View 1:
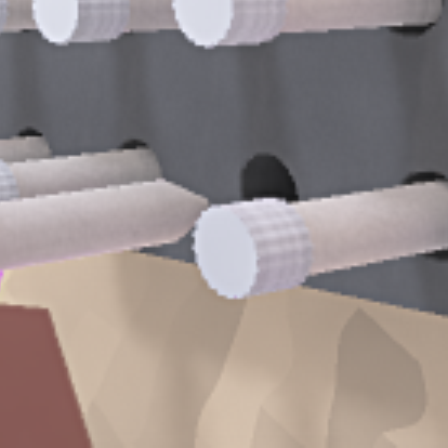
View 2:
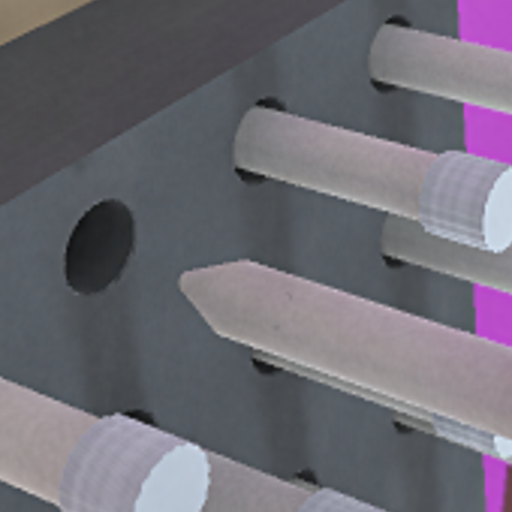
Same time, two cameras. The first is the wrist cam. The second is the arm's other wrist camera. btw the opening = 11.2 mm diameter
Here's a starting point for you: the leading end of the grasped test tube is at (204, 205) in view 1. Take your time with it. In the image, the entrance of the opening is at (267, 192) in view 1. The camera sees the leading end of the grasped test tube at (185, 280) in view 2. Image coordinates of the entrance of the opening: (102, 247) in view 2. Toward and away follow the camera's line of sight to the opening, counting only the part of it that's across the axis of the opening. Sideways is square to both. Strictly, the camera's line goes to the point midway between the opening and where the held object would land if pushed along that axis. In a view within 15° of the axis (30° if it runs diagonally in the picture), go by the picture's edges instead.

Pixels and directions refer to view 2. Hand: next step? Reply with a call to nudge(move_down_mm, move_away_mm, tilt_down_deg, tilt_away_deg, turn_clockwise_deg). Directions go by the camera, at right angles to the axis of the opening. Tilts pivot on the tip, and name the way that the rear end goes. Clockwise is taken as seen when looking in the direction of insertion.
nudge(-0.5, 0.9, 0, 0, 0)
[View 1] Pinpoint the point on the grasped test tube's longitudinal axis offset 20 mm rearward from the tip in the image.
(99, 221)
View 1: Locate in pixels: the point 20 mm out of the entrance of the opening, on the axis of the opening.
(170, 207)
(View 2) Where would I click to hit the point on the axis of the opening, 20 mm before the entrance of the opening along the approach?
(229, 291)
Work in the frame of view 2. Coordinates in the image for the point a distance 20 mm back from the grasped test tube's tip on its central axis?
(322, 328)
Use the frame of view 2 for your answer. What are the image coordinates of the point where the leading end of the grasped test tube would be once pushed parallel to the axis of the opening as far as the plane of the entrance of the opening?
(95, 249)
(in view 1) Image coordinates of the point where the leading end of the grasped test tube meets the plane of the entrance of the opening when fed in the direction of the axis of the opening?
(272, 195)
